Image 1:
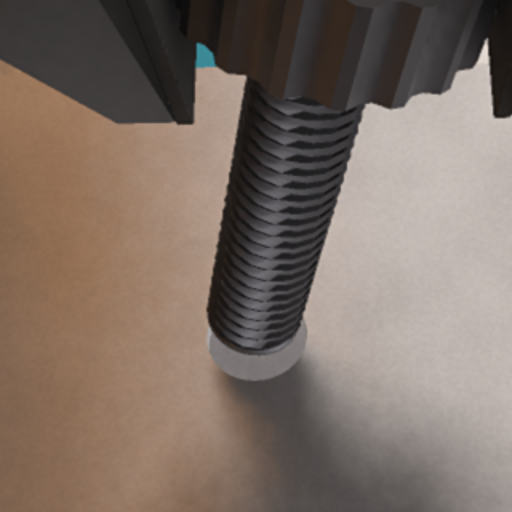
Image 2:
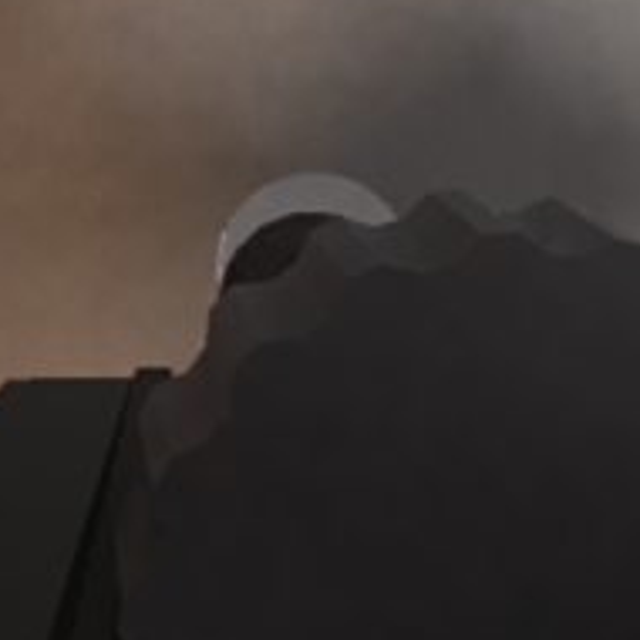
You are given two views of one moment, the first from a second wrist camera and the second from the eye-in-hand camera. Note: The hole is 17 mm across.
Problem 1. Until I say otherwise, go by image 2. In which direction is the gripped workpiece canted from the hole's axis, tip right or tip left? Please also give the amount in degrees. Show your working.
Tip at (308, 302)
50 mm back along its center line: (412, 460)
If it were straight, that would be at (242, 509)
The difference has a component of 168.9 px right
At about 16.32 px/mm, that's 168.9 / 16.32 = 10.3 mm
Its rear end leans asin(10.3 / 50) = 12° that way, so its tip points left
Answer: Left, 12°

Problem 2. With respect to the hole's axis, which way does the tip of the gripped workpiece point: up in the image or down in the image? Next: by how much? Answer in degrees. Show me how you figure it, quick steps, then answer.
Tip at (308, 302)
50 mm back along its center line: (412, 460)
If it were straight, that would be at (242, 509)
The difference has a component of 41.8 px up in the image
At about 15.99 px/mm, that's 41.8 / 15.99 = 2.6 mm
Its rear end leans asin(2.6 / 50) = 3° that way, so its tip points down in the image
Answer: Down, 3°

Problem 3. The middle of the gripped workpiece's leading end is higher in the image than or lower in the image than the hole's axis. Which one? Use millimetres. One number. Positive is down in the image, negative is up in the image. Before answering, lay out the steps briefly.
Tip at (308, 302), hole at (314, 269)
Gap along the axis ≈ 7.6 mm
Pushed straight in, it lands at (315, 280)
Its miss has a component of 11.0 px down in the image
Scale that way ≈ 11.28 px/mm
Offset = 11.0 / 11.28 = 1.0 mm
Answer: 1.0
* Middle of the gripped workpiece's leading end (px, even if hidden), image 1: (253, 316)
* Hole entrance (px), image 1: (257, 335)
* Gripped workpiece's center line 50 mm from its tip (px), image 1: (304, 97)
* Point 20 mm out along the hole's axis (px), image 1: (247, 268)
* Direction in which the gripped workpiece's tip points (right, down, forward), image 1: [-0.18, 0.69, 0.71]
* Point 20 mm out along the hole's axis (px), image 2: (294, 329)
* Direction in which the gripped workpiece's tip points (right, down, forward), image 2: [-0.22, -0.01, 0.98]
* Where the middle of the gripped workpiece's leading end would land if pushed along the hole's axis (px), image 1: (257, 340)
